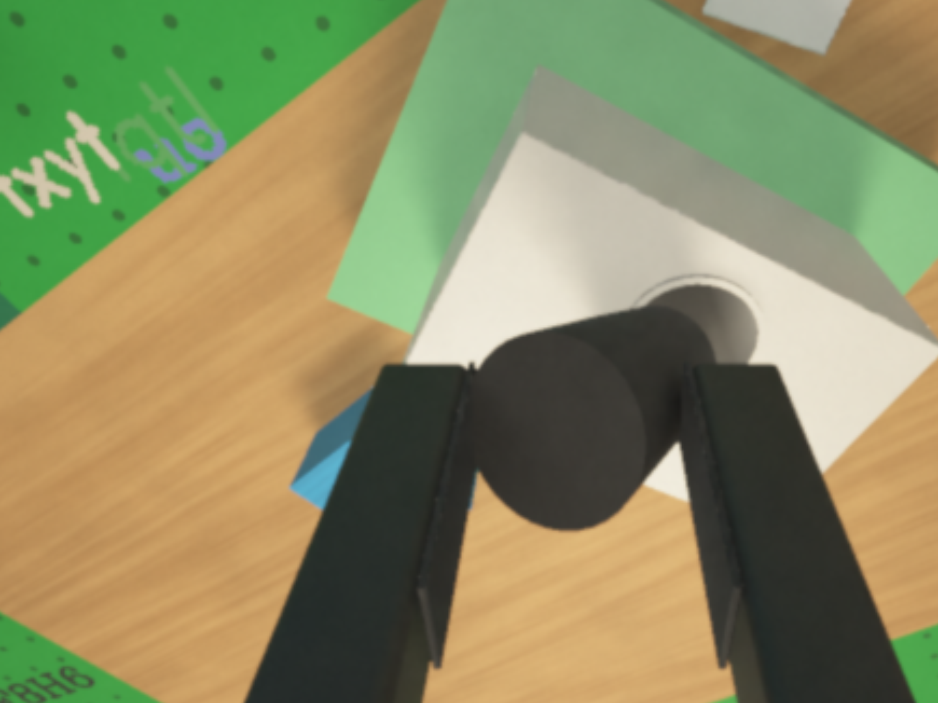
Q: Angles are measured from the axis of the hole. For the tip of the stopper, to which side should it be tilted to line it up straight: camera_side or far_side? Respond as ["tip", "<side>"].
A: ["tip", "camera_side"]
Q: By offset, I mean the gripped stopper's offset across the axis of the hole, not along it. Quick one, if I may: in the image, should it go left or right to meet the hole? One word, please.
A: right
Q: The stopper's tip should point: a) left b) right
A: a
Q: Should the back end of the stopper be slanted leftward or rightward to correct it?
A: It should be slanted rightward.
